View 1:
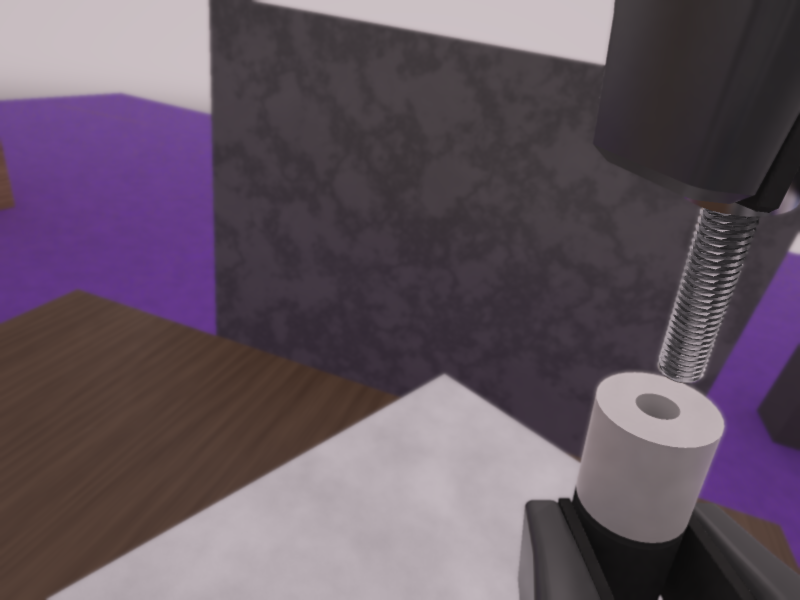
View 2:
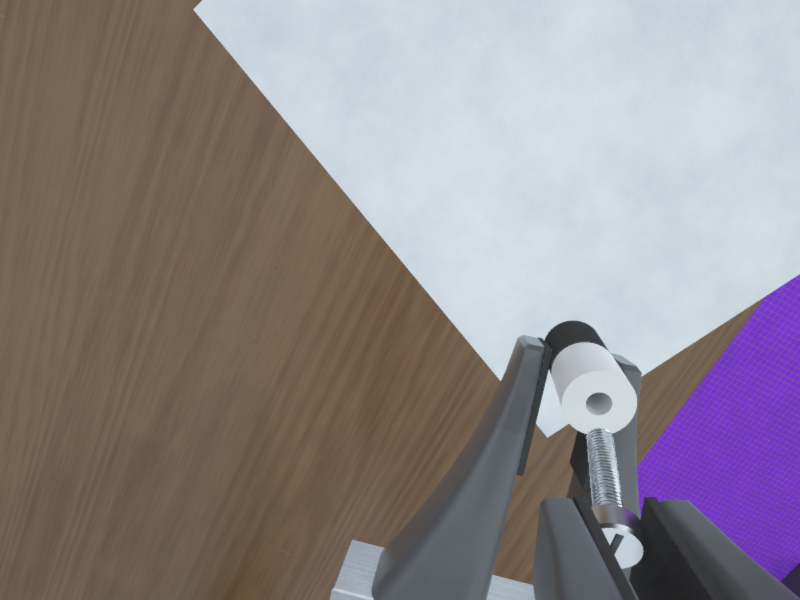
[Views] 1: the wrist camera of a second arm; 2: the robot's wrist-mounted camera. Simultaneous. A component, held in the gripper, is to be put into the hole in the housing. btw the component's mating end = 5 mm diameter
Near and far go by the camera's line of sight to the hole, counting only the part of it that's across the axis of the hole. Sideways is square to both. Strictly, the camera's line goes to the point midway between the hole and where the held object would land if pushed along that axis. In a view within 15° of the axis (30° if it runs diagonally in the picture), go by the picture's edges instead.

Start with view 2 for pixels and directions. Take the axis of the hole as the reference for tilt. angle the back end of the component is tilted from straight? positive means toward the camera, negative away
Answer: -4°

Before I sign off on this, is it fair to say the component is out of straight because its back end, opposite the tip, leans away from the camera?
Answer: Yes

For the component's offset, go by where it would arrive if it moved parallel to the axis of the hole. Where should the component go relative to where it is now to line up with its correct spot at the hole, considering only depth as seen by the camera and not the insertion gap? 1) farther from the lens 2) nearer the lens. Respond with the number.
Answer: 2

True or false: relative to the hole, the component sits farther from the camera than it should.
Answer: True

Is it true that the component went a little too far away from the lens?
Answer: Yes

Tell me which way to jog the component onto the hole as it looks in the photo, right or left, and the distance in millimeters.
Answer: Right, 2.5 millimeters

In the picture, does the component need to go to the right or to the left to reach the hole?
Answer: It needs to go to the right.

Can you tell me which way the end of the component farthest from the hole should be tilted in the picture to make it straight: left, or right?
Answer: Right

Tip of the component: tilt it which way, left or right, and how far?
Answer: 10° to the left

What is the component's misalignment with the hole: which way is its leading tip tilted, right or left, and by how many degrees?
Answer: Right, 10 degrees
